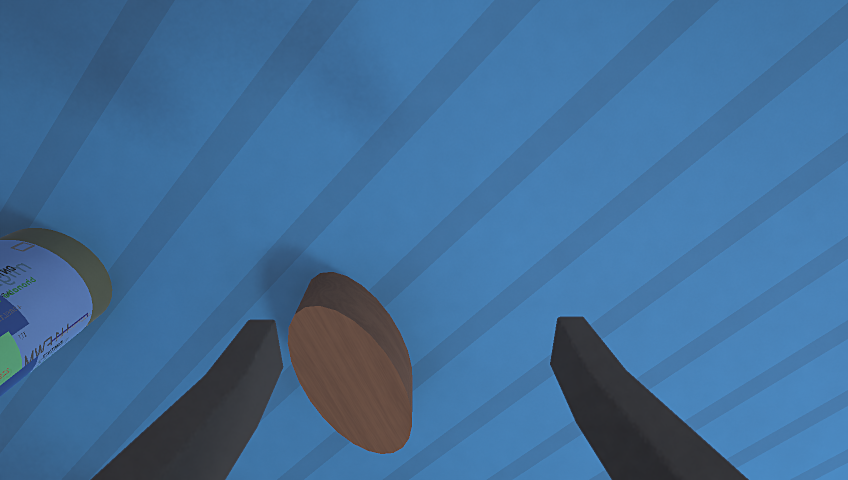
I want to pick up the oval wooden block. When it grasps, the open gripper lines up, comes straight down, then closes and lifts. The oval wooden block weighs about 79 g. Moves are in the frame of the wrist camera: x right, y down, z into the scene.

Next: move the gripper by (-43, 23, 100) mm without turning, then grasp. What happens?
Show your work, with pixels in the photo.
Open fingertips: (264, 340) and (413, 338)
Their height above the table: 15 mm
Way in: clear.
The fingers overlap it by 18 mm from their tips.
Width at the pads: 53 mm
Once gripped, the pads press on it about 10° from head-on.
Weight: about 79 g
Center of mass: (357, 364), 16 mm horizontally from the middle of where it's gripped
The pads can hold that.
Answer: It's held firmly, and lifts cleanly.
